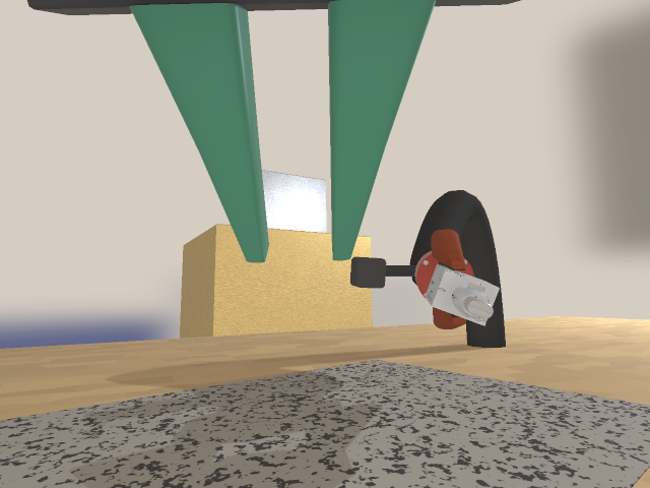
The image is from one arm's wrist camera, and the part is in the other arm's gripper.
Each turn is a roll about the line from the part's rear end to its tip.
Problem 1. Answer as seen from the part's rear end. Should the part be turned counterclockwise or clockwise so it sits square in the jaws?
Clockwise
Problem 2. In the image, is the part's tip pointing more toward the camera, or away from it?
Toward
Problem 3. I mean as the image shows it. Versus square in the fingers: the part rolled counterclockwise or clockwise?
Clockwise
